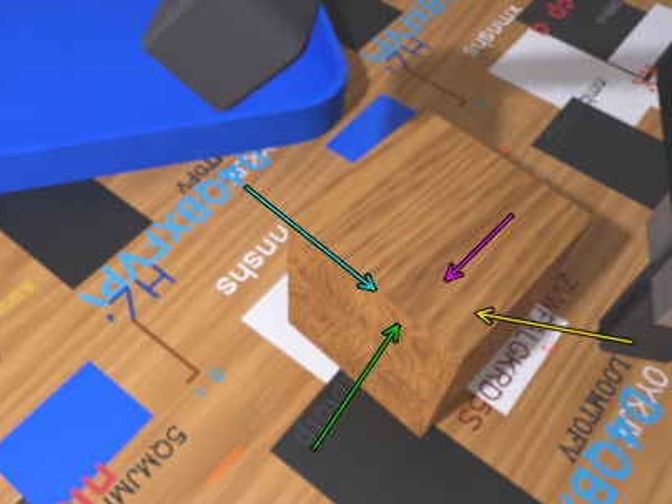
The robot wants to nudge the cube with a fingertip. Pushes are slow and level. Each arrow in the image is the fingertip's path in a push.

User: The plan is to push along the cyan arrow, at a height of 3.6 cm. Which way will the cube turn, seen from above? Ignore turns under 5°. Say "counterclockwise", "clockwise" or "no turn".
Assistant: counterclockwise

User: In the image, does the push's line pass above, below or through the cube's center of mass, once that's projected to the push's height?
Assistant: Below it

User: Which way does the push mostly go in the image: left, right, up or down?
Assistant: right
